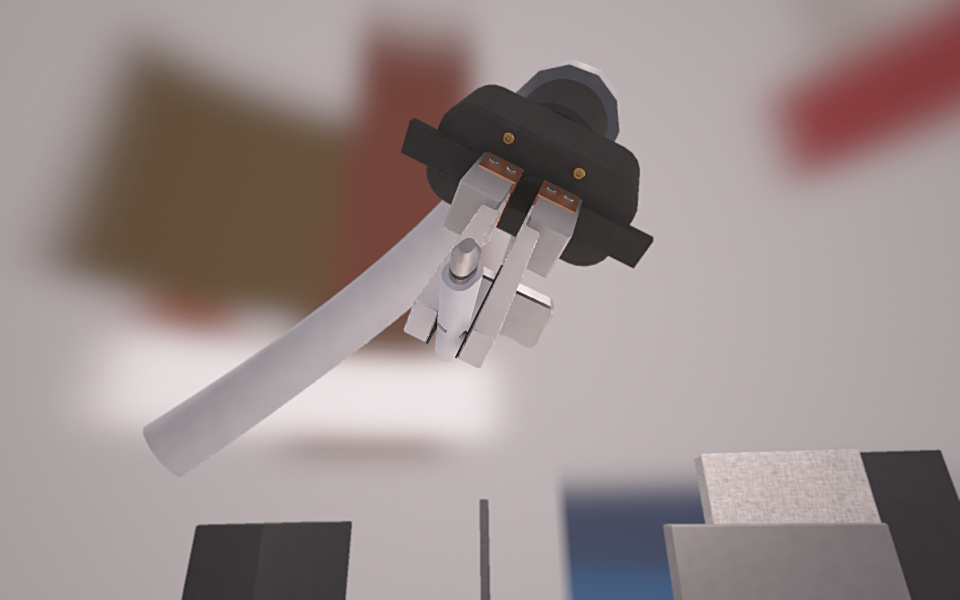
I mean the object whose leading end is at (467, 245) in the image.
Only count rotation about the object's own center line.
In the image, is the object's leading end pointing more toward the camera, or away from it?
toward

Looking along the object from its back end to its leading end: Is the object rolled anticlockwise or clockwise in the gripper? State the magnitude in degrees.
20° anticlockwise
